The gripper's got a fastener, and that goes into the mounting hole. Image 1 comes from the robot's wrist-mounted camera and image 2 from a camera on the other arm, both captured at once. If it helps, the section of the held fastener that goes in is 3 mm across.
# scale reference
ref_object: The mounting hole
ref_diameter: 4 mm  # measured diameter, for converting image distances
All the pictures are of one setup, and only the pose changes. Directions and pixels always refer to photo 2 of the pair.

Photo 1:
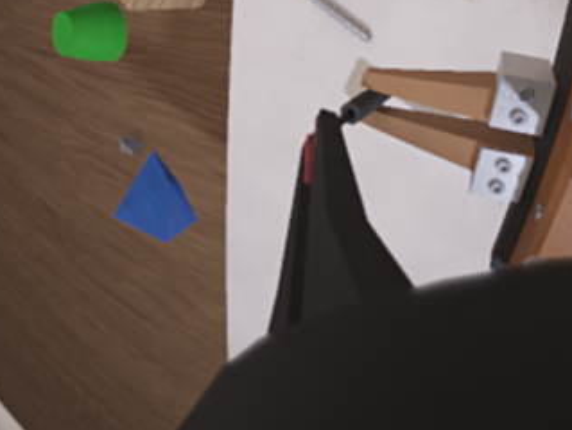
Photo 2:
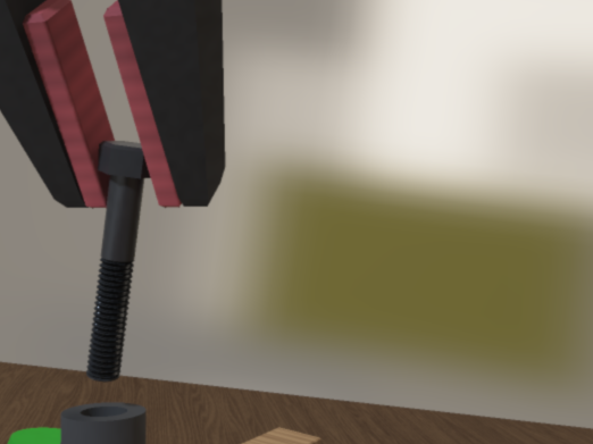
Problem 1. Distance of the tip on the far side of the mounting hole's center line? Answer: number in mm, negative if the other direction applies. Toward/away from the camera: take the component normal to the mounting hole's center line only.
0.0
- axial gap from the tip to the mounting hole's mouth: 3.1 mm

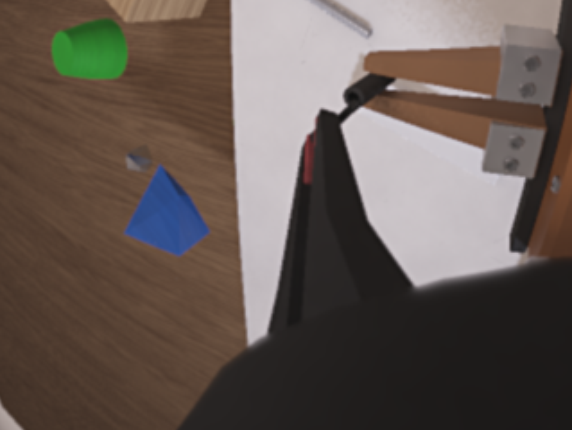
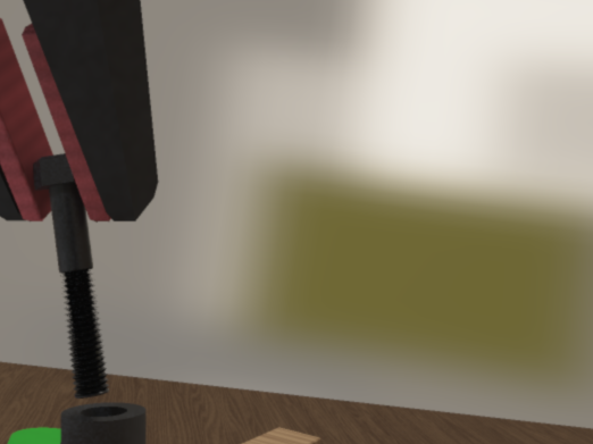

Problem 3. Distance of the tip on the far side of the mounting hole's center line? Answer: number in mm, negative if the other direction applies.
-1.8
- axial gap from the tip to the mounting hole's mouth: 1.9 mm

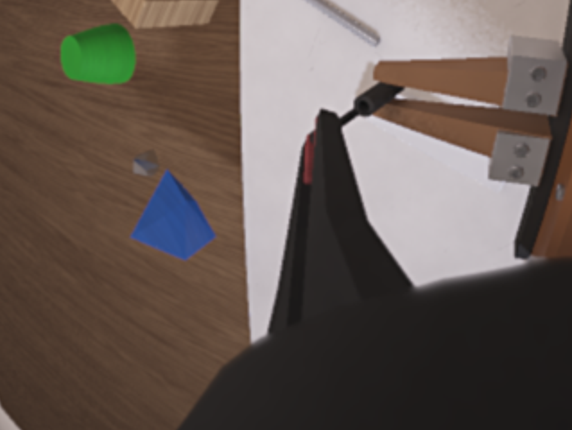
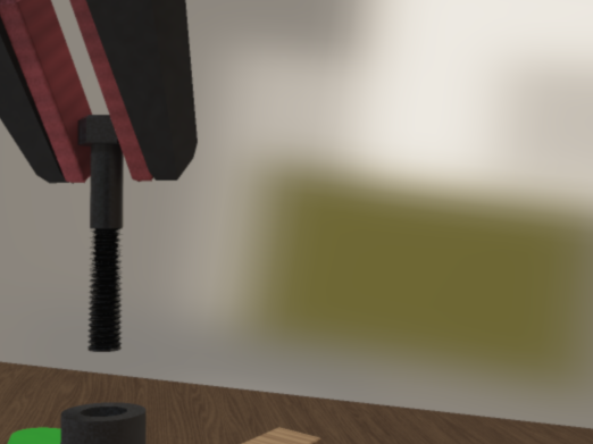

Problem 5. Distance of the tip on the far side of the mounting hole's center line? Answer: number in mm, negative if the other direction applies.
0.0
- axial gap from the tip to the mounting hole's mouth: 5.3 mm

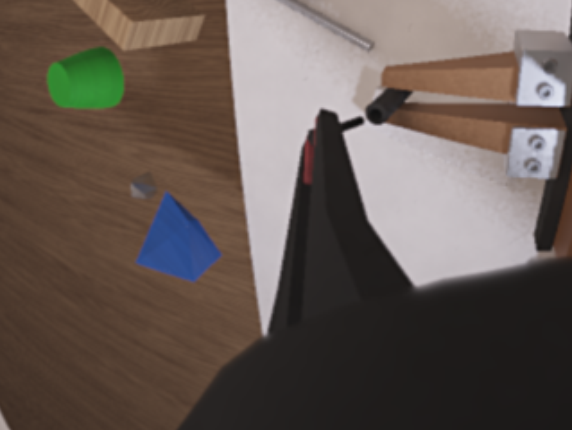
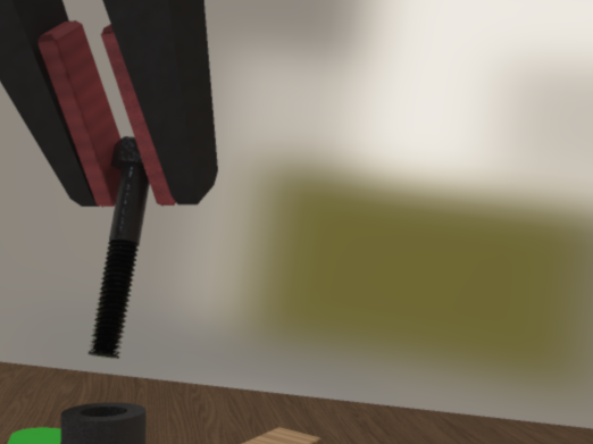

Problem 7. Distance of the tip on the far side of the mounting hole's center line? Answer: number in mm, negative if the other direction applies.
2.8
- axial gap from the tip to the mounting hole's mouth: 4.3 mm
